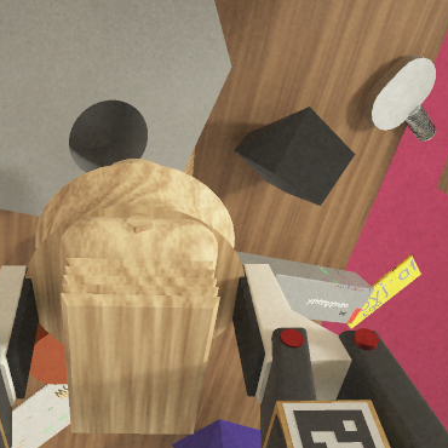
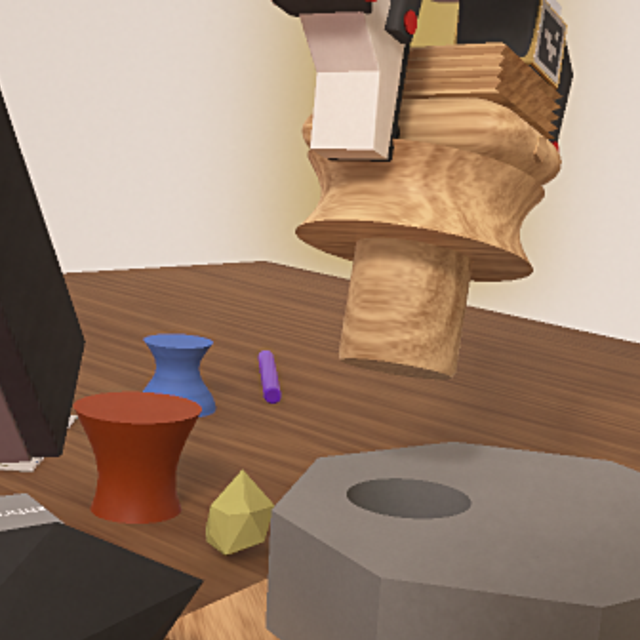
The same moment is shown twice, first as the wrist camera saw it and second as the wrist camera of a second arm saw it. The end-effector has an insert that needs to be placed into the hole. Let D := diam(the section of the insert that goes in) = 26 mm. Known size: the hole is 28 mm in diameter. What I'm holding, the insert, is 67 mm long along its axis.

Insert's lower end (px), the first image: (135, 193)

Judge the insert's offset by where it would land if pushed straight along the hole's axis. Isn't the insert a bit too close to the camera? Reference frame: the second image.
No
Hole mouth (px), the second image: (409, 497)
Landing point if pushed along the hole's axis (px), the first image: (109, 156)
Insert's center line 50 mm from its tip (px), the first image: (135, 315)
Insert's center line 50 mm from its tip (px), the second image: (431, 146)
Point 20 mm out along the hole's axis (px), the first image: (127, 164)
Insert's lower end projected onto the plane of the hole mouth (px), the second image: (386, 491)

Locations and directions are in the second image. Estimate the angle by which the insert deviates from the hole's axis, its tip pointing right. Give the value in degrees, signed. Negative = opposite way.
-4.4
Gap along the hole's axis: 28.2 mm
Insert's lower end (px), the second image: (396, 369)
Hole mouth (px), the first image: (109, 140)
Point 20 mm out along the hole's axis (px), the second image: (416, 411)

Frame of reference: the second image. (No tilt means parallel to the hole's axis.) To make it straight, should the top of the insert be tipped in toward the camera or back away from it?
It should be tipped 18.5 degrees in toward the camera.

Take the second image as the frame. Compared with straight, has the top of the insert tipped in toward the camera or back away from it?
It has tipped 18.5 degrees back away from the camera.
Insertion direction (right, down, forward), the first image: [-0.33, -0.53, 0.78]
